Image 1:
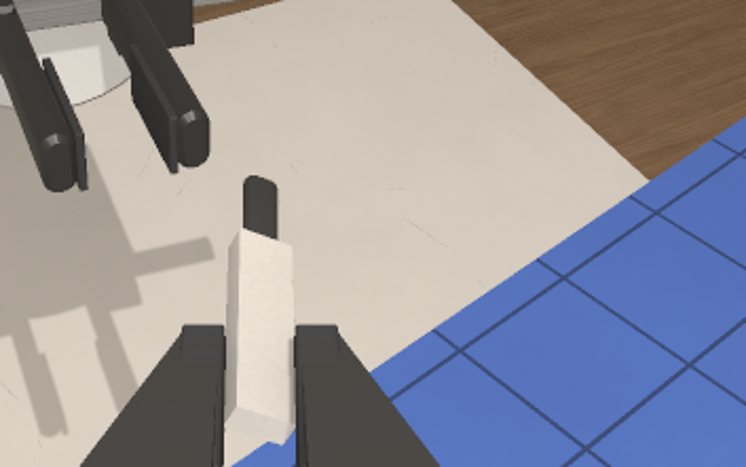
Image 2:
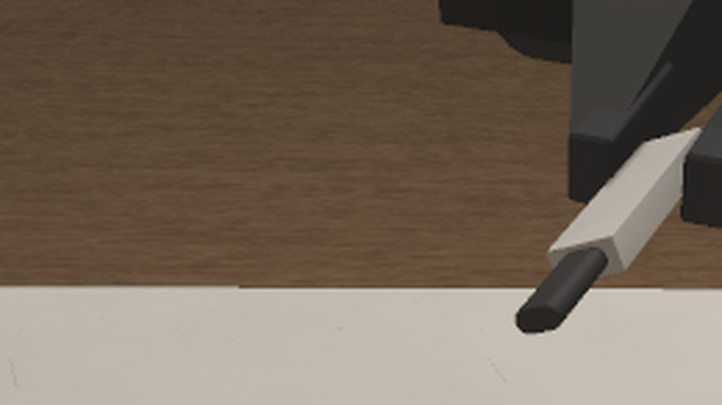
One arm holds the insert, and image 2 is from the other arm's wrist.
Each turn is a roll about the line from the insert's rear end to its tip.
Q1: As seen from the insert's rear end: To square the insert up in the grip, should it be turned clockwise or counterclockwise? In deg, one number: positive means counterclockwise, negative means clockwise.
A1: 25

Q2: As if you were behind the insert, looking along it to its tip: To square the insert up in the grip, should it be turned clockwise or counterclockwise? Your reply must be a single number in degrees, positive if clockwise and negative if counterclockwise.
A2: -25

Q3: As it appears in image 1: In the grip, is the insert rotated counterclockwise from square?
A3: no
